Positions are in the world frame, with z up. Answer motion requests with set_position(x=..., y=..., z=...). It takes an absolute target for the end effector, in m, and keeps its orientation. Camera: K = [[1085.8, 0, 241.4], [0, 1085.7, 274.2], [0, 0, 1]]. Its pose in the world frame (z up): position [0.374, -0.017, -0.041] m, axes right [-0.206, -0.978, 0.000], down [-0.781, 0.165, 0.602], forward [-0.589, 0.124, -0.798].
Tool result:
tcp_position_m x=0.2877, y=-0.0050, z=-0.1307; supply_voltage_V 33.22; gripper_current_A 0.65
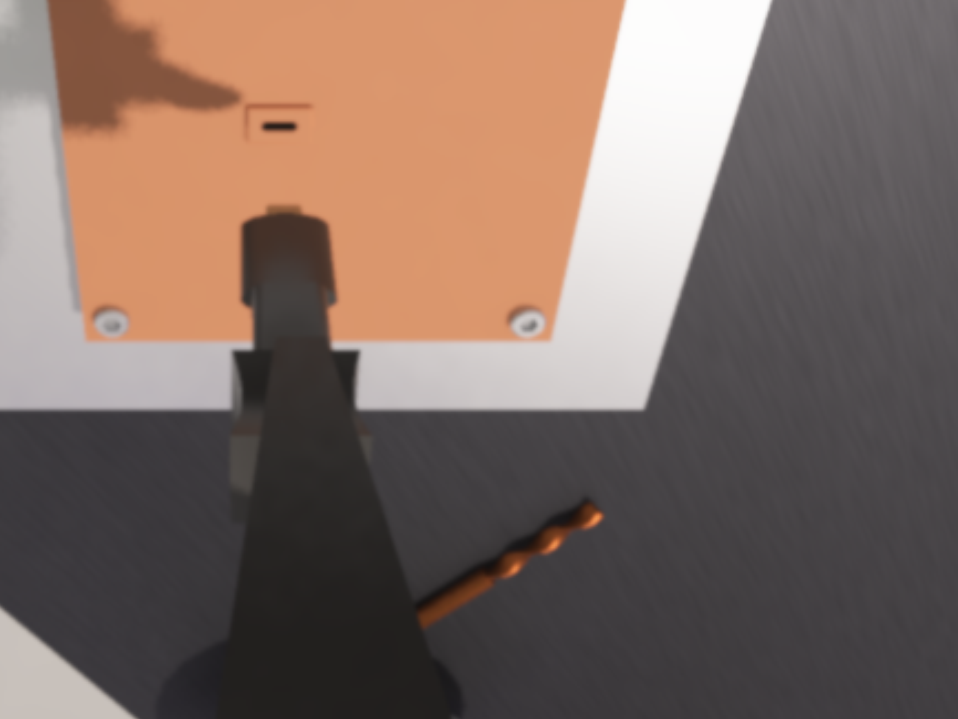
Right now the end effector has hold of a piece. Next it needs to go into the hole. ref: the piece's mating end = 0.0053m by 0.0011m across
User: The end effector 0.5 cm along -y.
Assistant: set_position(x=0.2877, y=-0.0100, z=-0.1307)
